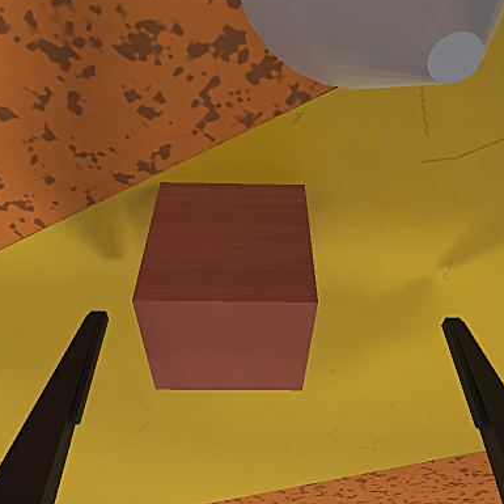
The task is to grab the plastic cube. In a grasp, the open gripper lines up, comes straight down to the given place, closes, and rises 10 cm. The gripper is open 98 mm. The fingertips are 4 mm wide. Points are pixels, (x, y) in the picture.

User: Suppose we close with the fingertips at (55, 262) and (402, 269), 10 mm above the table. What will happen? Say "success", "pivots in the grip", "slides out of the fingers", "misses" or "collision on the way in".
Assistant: success
